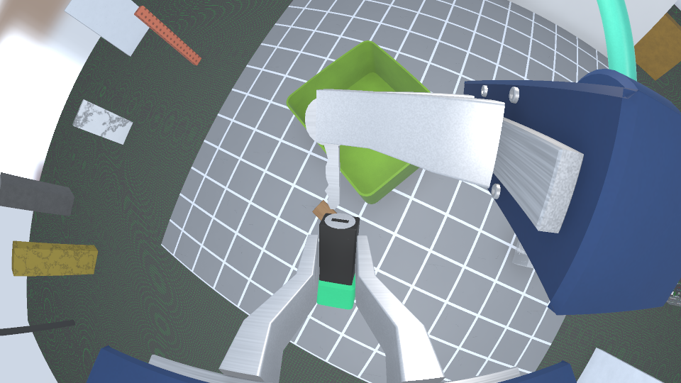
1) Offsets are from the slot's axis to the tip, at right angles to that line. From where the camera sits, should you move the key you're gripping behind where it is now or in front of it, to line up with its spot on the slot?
In front
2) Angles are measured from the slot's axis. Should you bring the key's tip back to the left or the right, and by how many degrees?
The left, 3.1°
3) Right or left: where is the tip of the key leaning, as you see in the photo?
right
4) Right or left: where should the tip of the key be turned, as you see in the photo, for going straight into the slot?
left
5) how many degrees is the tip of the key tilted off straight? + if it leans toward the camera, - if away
-2.6°
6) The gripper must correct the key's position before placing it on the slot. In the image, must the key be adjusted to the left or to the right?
To the right
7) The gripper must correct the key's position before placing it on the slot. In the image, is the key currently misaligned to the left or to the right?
To the left
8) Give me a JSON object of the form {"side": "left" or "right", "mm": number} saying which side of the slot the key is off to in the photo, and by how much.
{"side": "left", "mm": 3}
